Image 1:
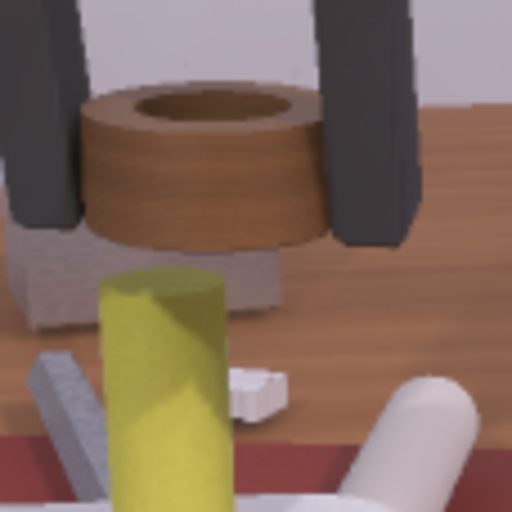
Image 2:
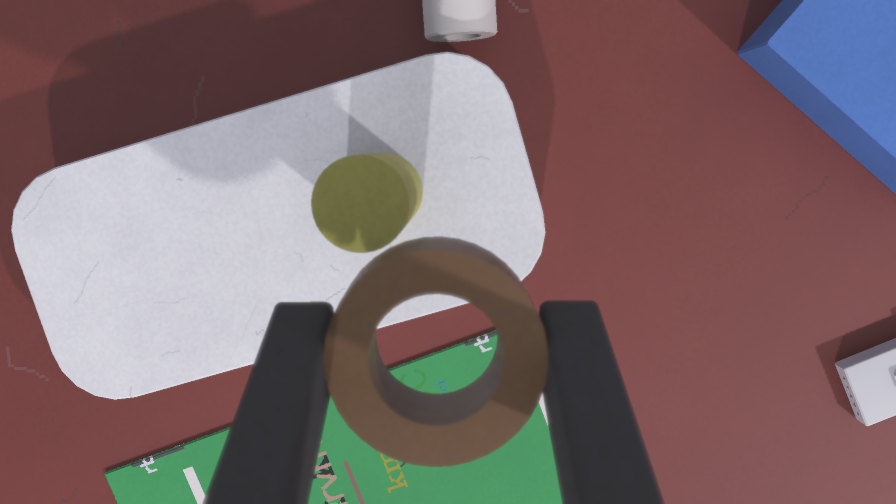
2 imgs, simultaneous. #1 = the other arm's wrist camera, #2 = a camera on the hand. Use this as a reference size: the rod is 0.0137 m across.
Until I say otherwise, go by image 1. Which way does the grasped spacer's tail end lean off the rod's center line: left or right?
Right

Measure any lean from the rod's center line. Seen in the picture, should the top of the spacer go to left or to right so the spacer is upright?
left

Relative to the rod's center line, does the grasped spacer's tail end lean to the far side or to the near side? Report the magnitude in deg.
2° to the near side

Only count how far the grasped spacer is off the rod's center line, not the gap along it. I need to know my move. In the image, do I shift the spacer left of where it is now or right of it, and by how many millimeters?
Left of it, 5.8 mm

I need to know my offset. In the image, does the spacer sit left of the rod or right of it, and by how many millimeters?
Right of it, 5.8 mm

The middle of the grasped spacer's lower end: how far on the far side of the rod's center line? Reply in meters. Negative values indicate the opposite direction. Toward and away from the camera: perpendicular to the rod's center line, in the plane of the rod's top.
-0.0187

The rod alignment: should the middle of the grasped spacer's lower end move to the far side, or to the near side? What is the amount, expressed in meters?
0.0187 m to the far side
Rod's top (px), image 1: (161, 281)
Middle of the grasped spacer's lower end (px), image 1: (214, 222)
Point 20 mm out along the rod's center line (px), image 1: (151, 93)
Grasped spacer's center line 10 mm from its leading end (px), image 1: (212, 121)
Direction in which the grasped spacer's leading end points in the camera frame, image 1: [0.01, 0.92, 0.39]
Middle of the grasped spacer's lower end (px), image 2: (436, 335)
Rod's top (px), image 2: (360, 204)
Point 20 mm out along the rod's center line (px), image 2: (335, 216)
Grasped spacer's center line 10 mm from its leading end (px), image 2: (436, 357)
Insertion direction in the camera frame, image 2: [0.03, -0.13, 0.99]
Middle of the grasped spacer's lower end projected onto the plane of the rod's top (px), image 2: (440, 318)
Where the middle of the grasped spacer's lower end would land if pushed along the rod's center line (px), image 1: (218, 320)
